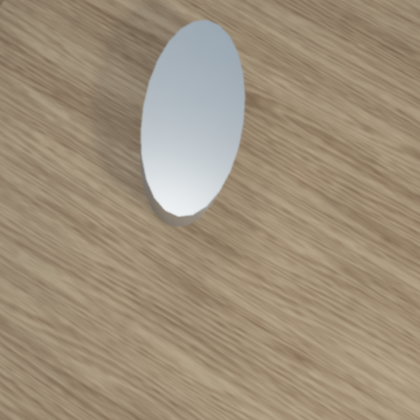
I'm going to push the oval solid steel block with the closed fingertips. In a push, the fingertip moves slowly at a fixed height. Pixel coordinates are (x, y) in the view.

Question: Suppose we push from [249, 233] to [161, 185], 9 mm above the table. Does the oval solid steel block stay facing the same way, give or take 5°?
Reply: No
